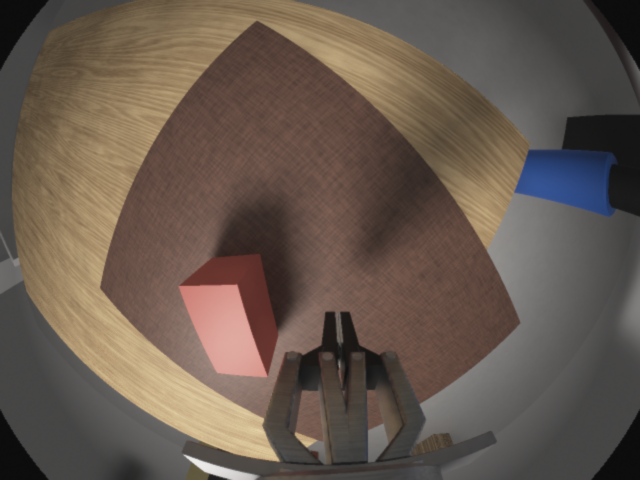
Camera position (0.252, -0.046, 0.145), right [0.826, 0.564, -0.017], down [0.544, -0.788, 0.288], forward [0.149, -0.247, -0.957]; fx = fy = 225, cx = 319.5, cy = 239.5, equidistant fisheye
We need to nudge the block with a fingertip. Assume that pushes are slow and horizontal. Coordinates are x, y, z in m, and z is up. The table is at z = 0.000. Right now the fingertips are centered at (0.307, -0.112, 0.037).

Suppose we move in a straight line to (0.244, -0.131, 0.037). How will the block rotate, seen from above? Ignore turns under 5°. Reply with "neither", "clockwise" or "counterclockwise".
counterclockwise
